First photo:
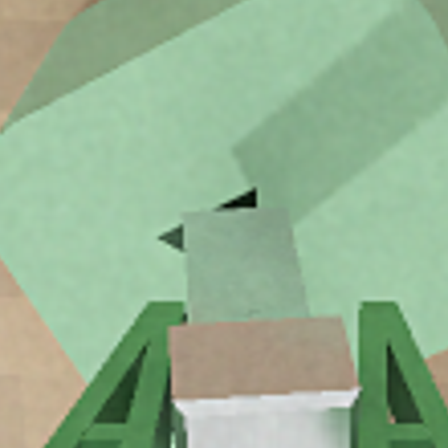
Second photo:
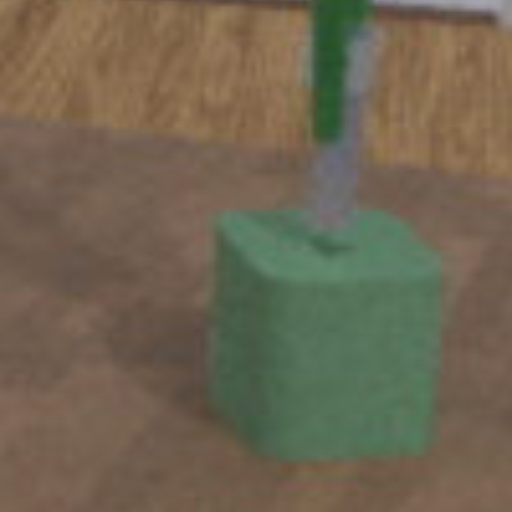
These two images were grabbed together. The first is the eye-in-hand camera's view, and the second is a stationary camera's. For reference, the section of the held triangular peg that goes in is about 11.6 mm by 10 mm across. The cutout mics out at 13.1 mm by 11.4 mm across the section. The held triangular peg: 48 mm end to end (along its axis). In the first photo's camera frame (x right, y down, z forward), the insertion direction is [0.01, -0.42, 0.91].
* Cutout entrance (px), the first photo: (222, 239)
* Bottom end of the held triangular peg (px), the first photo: (235, 236)
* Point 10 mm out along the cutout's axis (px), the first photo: (214, 276)
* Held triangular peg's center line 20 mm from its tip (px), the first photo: (247, 322)
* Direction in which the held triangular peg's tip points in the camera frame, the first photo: [-0.13, -0.45, 0.88]
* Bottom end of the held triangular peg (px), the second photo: (324, 226)
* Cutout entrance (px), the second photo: (331, 248)
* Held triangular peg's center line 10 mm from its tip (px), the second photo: (328, 185)
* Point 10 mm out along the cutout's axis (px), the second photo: (333, 208)
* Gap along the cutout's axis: 4.8 mm
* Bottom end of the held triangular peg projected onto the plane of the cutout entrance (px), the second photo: (323, 245)
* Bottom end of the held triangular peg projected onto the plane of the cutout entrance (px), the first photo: (238, 219)
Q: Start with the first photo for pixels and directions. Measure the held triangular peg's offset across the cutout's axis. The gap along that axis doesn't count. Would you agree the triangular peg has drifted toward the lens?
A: Yes
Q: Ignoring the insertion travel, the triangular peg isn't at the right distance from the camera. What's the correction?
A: Move it farther from the camera.
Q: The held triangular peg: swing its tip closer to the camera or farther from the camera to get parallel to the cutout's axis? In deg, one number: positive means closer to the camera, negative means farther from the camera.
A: 0
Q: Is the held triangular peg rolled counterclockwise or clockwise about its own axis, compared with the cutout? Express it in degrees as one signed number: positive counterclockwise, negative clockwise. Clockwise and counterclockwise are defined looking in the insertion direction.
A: -28
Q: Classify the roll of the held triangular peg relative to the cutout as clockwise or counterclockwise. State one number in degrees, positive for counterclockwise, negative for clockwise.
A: -28
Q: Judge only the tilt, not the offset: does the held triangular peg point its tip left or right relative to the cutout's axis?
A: Left
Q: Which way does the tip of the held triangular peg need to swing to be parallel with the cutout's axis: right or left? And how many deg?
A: 8° right
